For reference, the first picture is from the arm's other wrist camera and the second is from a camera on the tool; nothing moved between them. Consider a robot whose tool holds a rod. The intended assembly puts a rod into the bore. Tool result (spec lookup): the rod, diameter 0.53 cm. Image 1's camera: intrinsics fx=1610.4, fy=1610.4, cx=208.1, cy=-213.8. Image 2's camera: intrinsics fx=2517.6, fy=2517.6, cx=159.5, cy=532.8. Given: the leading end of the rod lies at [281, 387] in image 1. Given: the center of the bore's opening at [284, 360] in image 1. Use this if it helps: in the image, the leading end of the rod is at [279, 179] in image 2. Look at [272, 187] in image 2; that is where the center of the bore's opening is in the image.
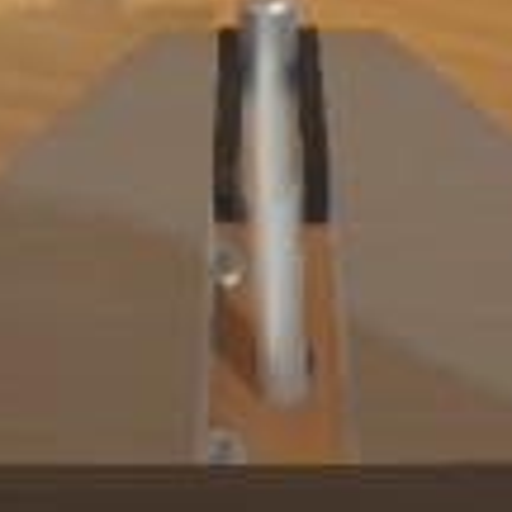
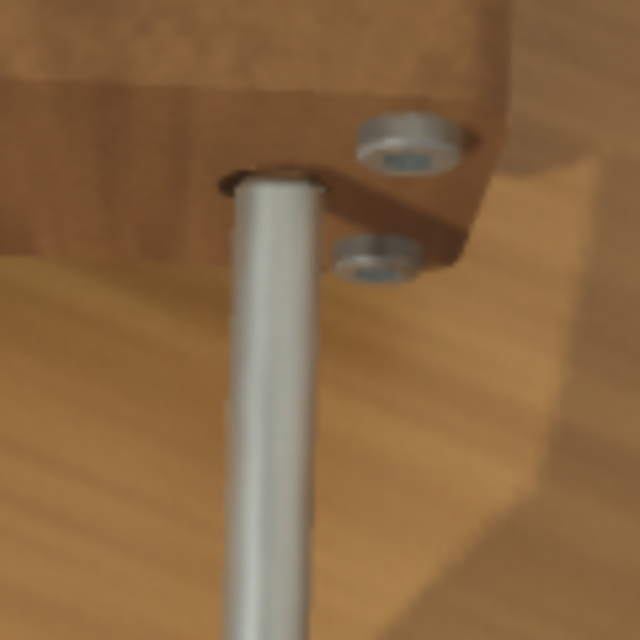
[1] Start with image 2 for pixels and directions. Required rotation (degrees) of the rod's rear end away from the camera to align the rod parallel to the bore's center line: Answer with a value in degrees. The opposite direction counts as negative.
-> -12

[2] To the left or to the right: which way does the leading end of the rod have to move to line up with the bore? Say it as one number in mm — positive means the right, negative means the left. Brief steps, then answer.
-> Tip at [279, 179], bore at [272, 187]
Gap along the axis ≈ 0.6 mm
Pushed straight in, it lands at [280, 169]
Its miss has a component of 7.3 px to the right
Scale that way ≈ 16.7 px/mm
Offset = 7.3 / 16.7 = 0.4 mm
So: -0.4

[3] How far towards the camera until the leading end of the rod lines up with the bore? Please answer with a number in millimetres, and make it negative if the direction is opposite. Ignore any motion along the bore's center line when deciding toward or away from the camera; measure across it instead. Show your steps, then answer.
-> Image 2: tip at [279, 179], bore at [272, 187]
Image 1: tip at [281, 387], bore at [284, 360]
Let g be the gap along the axis, d the offset away from image 2's camera, and s the offset to the right in image 2
s ≈ 0.4 mm
In image 2 it looks -0.5 mm out along the axis: 0.95 g + 0.32 d = -0.5
In image 1 it looks -2.7 mm out along the axis: 0.41 g + 0.91 d - 0.04 s = -2.7
Solving: g = 0.6 mm, d = -3.2 mm
So: -3.2
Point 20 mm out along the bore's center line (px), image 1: [283, 275]
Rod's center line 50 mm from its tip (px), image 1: [268, 52]
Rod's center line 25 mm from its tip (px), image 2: [266, 600]
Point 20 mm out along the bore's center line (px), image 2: [258, 510]
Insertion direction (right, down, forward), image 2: [0.05, -0.98, 0.19]
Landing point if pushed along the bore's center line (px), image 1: [281, 389]

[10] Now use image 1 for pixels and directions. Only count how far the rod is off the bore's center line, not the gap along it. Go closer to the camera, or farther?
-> Farther.

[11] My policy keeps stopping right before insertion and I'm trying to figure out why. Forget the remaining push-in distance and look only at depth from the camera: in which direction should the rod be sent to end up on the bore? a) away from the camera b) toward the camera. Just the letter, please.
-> a
